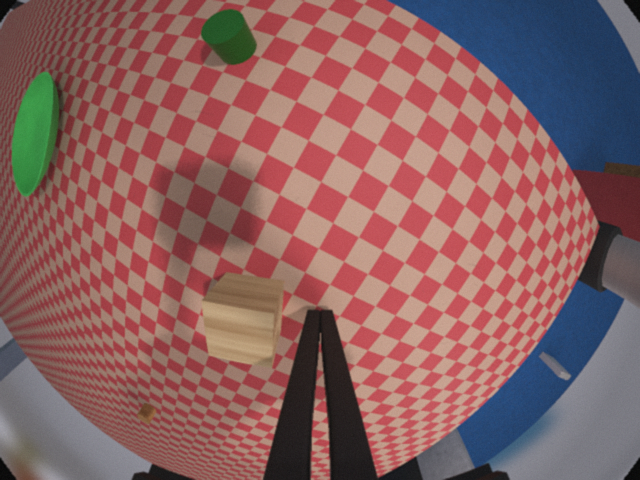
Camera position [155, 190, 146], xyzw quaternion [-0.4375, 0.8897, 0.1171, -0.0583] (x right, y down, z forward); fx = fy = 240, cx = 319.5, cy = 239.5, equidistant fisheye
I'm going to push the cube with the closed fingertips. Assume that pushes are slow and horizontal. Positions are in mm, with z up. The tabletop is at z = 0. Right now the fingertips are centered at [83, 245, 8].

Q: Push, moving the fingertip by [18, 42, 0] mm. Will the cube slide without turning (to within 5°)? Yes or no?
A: No
